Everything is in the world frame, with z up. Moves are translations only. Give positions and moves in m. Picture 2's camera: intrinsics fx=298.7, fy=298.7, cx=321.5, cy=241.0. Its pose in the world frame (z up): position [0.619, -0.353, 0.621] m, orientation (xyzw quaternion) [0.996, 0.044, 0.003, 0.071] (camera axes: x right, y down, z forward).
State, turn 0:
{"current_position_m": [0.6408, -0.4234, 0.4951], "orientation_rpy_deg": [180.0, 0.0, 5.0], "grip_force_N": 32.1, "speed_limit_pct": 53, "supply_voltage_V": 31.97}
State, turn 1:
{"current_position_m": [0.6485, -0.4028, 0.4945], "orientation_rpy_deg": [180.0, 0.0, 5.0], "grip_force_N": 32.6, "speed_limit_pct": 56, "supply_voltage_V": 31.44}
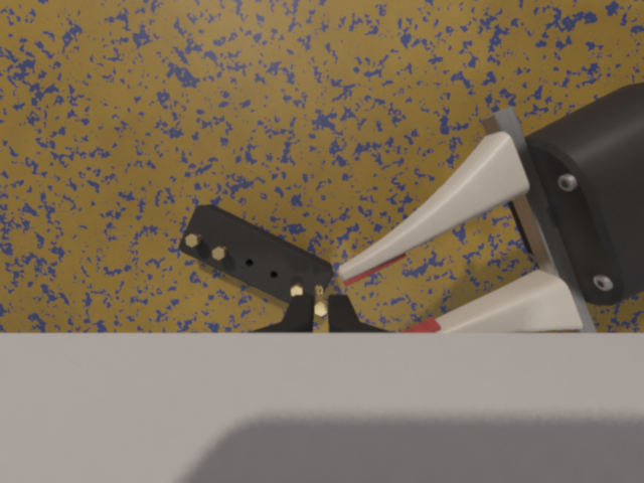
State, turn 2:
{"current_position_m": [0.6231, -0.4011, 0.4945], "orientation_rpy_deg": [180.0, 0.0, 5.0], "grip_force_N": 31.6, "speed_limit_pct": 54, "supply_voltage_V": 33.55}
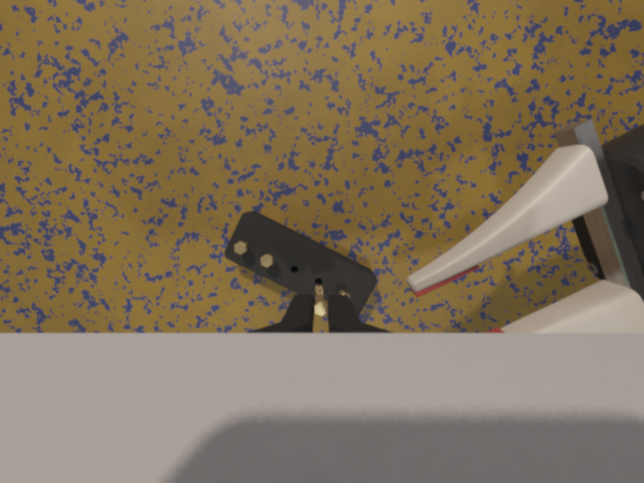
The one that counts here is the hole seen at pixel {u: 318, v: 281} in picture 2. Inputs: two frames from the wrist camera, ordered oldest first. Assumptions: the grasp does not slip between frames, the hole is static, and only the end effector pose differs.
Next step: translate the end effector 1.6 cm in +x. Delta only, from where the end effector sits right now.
[0.0160, 0.0000, 0.0000]
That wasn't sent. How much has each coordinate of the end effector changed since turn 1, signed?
[-0.0254, 0.0017, 0.0000]
